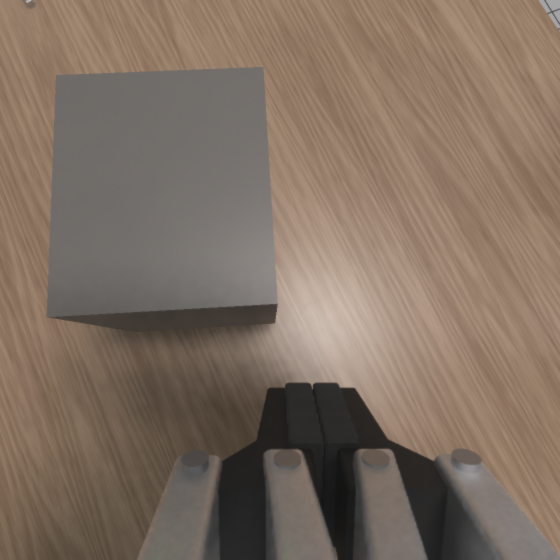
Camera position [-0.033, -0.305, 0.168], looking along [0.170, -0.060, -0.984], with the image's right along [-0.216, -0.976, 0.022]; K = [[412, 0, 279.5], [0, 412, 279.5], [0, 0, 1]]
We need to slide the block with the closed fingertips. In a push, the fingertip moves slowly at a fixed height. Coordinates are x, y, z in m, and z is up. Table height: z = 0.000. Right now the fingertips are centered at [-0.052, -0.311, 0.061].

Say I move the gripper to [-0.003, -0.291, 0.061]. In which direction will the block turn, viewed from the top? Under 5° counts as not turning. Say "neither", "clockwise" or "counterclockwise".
neither
